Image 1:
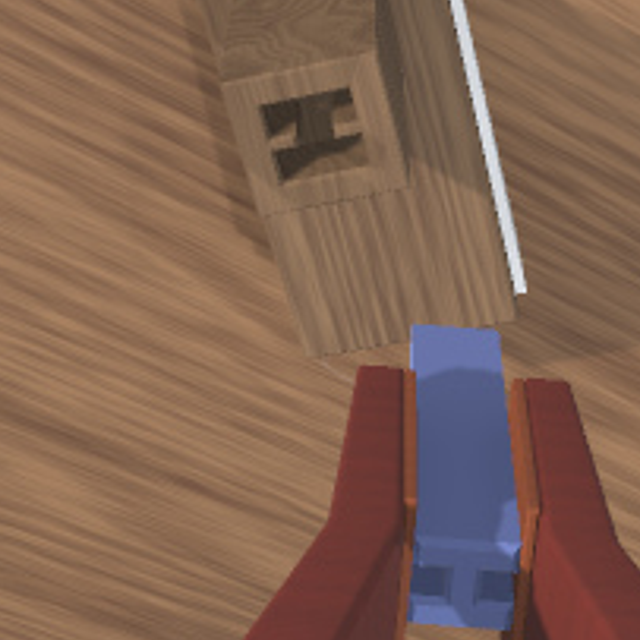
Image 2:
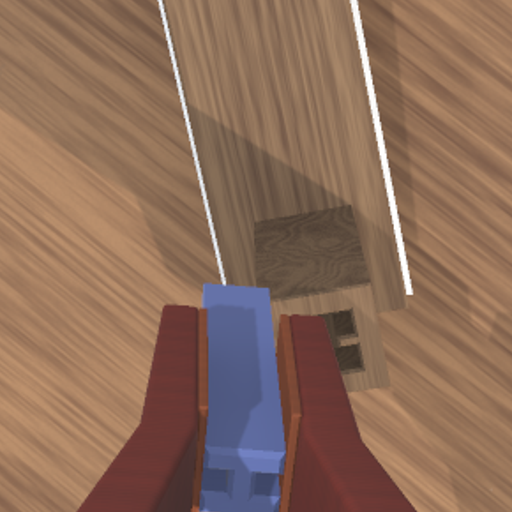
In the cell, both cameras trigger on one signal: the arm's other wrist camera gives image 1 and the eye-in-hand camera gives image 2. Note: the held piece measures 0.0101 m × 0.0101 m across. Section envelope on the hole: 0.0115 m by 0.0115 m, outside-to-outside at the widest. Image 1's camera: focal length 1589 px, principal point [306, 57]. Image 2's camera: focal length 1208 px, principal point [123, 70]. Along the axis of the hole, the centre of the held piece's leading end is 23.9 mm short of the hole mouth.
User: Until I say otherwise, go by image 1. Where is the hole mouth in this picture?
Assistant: [316, 138]
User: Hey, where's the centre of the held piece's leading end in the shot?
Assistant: [451, 361]
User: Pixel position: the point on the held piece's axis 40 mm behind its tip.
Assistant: [462, 581]
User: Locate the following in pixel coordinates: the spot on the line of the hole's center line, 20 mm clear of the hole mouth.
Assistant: [313, 221]
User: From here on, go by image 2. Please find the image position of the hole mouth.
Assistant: [324, 345]
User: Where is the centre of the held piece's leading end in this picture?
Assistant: [233, 311]
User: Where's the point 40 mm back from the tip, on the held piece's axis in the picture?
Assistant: [241, 480]
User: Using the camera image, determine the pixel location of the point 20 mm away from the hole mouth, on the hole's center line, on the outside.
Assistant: [332, 402]
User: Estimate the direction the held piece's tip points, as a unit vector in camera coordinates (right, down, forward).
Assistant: [0.06, -0.35, 0.94]
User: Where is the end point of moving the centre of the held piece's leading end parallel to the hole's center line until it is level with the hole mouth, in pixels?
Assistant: [234, 252]
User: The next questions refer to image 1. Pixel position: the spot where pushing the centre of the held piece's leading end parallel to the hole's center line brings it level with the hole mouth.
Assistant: [440, 250]
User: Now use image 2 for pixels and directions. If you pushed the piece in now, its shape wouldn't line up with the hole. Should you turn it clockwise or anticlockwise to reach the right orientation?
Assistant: Turn it anticlockwise.
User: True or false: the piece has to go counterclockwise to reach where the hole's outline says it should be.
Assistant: True.
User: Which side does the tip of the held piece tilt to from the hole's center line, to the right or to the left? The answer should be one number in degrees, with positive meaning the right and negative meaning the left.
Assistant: -1
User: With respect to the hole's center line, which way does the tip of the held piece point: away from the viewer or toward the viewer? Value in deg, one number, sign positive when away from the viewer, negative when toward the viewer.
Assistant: -6
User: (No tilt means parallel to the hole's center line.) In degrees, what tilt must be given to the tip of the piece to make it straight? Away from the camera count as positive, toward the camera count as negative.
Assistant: +6°
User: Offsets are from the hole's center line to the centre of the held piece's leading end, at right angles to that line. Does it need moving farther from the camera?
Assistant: Yes.
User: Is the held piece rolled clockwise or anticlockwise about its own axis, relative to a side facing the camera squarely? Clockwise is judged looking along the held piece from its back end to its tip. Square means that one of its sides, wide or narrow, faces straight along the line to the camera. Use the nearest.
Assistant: Clockwise
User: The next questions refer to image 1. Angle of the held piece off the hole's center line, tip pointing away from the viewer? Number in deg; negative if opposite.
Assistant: 6
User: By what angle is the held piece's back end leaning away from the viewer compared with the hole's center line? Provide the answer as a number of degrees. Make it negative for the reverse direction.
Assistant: -6
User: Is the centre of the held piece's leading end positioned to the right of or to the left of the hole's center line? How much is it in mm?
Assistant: Right, 15.7 mm
